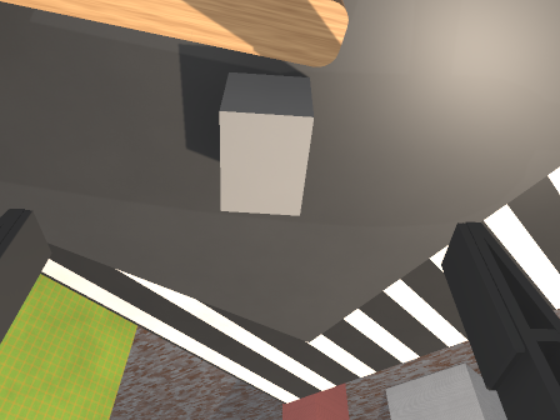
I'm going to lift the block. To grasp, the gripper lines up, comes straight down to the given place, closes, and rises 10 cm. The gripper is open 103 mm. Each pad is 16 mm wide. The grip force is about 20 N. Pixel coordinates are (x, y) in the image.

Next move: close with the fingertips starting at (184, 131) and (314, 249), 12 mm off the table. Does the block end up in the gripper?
No
